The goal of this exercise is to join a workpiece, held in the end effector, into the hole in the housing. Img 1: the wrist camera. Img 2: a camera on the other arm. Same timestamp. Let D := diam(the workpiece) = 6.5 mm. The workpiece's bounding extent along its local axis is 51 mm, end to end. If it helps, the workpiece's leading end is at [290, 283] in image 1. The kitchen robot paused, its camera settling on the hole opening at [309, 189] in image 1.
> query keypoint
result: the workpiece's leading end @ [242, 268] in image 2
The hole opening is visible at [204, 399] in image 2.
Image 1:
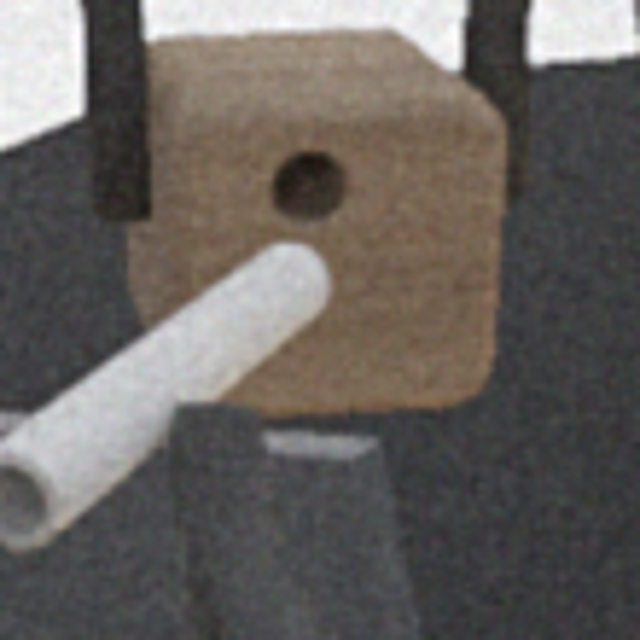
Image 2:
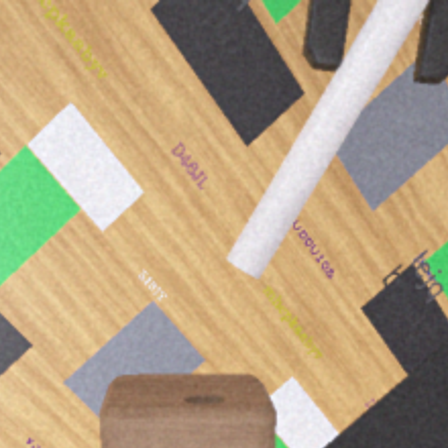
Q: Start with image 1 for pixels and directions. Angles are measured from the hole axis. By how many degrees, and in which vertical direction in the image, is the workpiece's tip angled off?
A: 2° down
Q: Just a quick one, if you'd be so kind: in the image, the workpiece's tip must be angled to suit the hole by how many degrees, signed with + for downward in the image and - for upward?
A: -2°
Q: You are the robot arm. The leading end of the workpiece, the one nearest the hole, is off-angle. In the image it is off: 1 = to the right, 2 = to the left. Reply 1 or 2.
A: 1
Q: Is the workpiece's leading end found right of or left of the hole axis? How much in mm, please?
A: 6.3 mm left
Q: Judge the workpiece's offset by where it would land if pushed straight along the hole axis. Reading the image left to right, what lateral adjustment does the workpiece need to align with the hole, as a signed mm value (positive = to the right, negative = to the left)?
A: +6.3 mm
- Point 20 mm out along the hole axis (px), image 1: [361, 257]
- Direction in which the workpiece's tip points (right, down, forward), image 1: [0.41, -0.31, 0.86]
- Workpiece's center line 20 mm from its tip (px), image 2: [309, 157]
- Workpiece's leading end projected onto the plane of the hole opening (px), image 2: [240, 397]
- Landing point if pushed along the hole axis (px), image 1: [239, 204]
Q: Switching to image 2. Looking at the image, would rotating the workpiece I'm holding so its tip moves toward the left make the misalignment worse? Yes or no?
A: Yes
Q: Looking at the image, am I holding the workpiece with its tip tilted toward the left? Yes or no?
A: Yes
